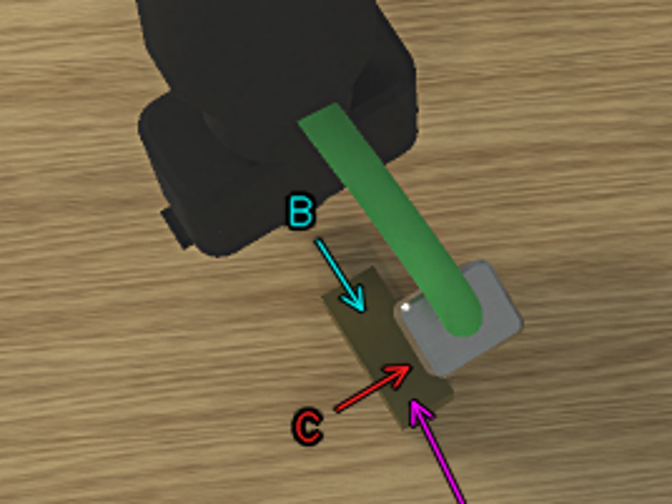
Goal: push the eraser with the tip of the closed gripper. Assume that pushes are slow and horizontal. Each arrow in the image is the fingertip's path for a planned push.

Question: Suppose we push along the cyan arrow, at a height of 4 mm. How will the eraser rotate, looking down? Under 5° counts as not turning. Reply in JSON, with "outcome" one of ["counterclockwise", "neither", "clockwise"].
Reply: {"outcome": "neither"}
